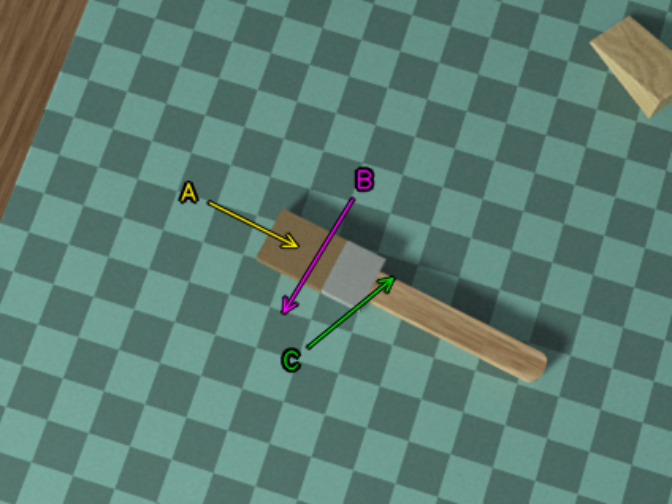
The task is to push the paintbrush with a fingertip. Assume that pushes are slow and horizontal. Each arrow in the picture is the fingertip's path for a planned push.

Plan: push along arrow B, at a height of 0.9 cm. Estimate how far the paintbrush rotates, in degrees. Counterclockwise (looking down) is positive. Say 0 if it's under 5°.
33
